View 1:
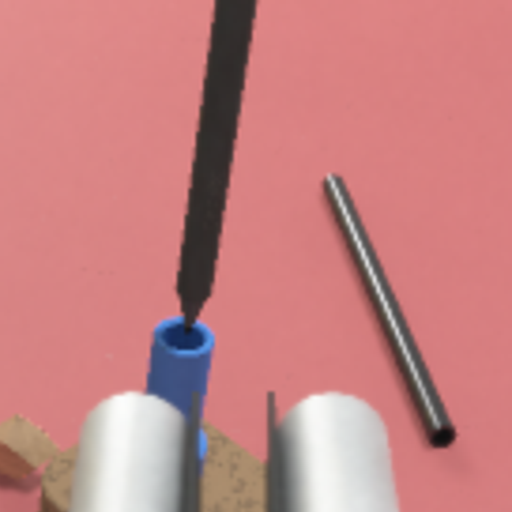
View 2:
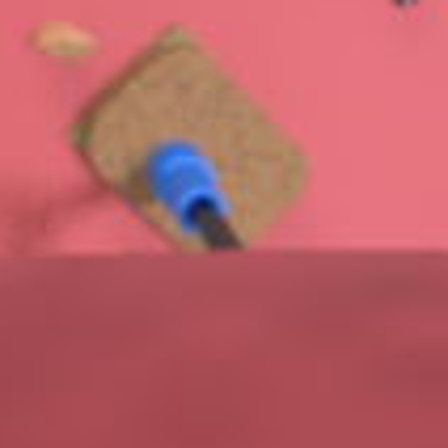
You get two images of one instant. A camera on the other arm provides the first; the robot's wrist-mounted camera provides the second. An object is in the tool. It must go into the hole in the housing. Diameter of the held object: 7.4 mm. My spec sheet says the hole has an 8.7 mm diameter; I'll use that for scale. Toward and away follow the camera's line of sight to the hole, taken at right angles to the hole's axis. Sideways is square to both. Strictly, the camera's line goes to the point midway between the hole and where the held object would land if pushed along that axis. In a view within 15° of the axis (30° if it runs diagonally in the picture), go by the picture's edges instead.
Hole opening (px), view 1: (184, 335)
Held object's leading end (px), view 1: (187, 334)
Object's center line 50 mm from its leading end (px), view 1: (218, 120)
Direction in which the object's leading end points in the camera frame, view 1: [-0.13, 0.73, 0.67]
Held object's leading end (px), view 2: (204, 212)
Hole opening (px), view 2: (202, 212)
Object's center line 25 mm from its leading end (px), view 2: (221, 241)
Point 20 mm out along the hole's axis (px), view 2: (215, 235)
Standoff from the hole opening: 0 mm
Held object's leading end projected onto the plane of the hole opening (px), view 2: (204, 211)
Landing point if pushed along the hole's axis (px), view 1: (187, 335)
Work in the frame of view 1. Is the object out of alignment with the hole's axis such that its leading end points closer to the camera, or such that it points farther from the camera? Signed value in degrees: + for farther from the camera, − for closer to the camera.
0.0
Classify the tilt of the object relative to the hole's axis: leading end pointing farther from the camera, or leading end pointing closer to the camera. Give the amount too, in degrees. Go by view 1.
0.0°
